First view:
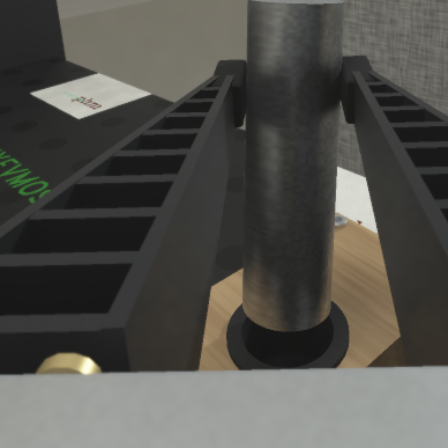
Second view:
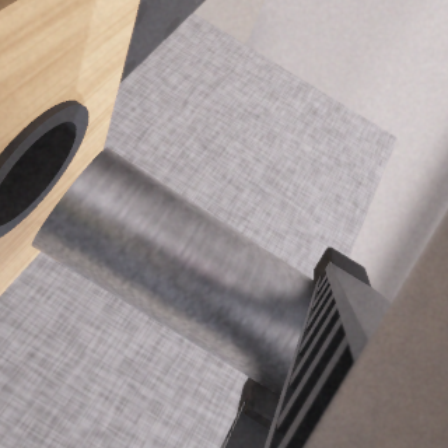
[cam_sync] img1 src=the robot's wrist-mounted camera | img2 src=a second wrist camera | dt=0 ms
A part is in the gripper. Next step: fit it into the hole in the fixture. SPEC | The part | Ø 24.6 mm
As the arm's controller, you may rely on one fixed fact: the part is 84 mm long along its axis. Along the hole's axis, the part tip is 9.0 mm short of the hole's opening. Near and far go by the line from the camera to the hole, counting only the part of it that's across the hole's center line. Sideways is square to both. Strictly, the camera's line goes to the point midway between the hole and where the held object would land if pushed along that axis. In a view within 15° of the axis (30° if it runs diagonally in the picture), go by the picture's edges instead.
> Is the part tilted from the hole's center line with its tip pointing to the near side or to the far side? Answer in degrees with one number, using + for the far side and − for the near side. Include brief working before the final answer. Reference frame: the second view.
If it were straight, the part would be seen about 76° from end-on
It's seen about 84° from end-on
Its rear end leans 84 - 76 = 8° to the far side, so its tip points to the near side
So: -8
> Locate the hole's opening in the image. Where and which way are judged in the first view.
x=287, y=329
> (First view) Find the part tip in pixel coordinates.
x=286, y=302
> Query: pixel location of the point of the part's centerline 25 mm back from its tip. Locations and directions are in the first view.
x=289, y=218
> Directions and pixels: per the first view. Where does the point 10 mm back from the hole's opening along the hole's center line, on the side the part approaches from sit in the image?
x=286, y=300
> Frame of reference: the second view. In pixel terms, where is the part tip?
x=71, y=195
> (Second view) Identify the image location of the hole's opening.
x=35, y=173
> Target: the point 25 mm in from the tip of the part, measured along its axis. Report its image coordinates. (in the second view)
x=170, y=256
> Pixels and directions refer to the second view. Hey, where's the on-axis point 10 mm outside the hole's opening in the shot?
x=75, y=197
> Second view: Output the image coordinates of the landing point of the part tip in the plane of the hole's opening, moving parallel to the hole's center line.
x=35, y=173
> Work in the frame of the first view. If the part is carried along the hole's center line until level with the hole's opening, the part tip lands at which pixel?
x=287, y=329
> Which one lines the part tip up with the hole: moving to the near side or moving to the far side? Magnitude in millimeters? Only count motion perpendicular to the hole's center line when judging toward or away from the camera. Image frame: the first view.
0.1 mm to the near side
